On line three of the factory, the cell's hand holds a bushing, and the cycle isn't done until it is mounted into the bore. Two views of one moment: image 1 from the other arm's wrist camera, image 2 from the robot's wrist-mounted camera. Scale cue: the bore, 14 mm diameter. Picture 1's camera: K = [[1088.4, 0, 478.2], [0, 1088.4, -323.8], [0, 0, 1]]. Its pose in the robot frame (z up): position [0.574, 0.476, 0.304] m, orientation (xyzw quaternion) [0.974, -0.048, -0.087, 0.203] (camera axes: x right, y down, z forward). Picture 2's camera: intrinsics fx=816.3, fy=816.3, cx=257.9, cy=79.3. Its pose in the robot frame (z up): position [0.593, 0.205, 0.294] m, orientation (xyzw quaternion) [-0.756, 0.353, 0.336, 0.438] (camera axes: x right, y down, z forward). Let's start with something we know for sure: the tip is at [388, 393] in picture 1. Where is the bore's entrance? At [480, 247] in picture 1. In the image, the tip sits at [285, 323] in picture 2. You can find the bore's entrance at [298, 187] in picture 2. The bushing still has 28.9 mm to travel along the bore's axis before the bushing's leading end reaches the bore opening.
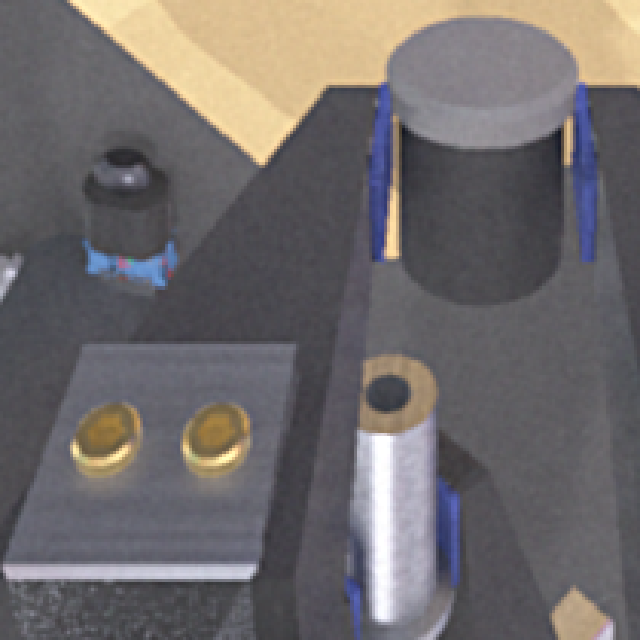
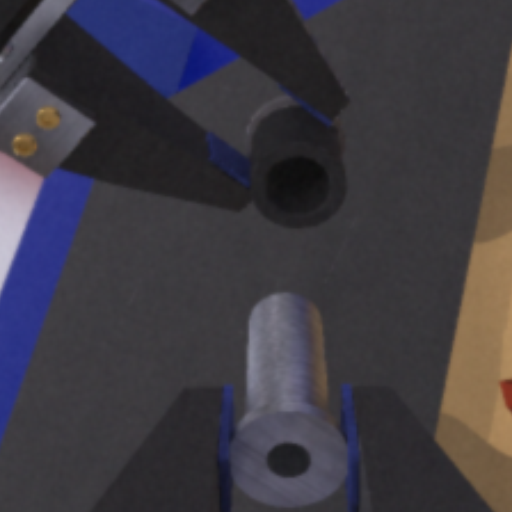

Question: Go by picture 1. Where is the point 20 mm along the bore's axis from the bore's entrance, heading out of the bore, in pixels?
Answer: [478, 381]

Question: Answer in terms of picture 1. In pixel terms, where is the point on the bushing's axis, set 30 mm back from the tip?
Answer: [389, 572]

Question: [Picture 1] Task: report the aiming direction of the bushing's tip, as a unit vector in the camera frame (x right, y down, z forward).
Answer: [0.01, -0.98, -0.18]

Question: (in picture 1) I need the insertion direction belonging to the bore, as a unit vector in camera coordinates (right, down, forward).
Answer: [0.01, -0.98, -0.18]

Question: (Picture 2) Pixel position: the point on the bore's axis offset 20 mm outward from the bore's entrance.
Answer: [301, 234]

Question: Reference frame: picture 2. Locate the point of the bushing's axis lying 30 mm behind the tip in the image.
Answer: [288, 442]

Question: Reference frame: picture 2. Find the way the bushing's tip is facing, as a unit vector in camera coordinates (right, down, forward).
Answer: [0.02, -0.34, 0.94]

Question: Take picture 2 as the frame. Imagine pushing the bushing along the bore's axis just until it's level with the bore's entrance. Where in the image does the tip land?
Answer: [283, 244]

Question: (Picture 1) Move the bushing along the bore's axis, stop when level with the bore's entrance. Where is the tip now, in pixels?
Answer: [387, 209]

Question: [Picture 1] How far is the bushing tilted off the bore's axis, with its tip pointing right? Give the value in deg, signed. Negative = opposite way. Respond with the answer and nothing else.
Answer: 0

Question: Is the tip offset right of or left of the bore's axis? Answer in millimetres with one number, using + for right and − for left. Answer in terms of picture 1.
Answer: -12.4

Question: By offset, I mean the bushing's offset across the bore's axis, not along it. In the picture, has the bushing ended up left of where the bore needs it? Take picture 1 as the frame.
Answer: Yes

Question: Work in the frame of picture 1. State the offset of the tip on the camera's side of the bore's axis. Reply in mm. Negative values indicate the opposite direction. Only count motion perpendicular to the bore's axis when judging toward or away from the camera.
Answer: -7.8

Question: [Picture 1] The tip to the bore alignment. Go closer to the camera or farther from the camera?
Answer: closer
